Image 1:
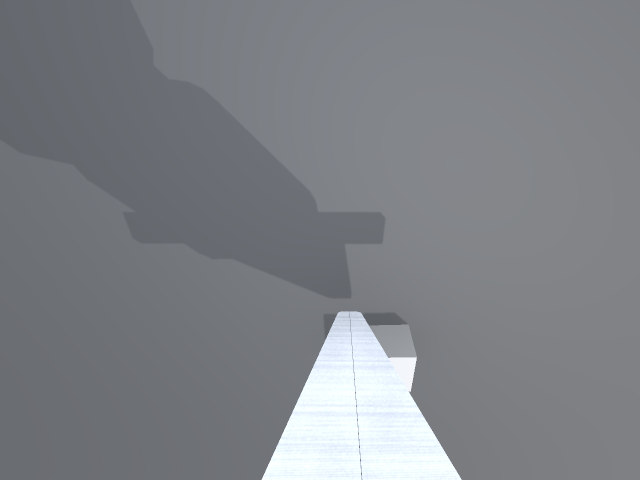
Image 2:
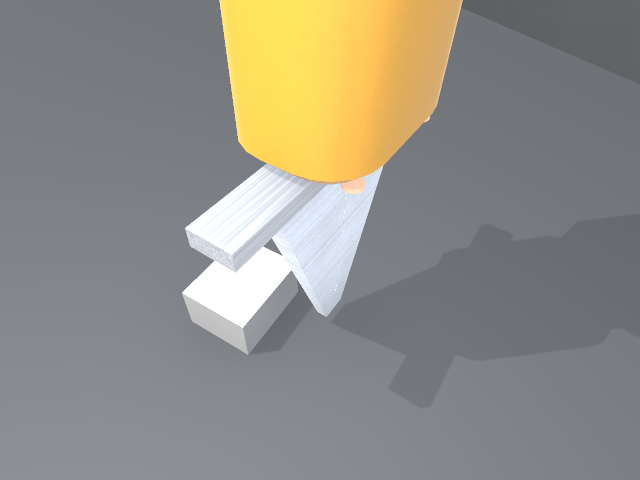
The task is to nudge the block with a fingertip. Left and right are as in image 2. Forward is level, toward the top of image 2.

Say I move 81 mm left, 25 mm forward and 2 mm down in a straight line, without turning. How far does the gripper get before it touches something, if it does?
About 15 mm
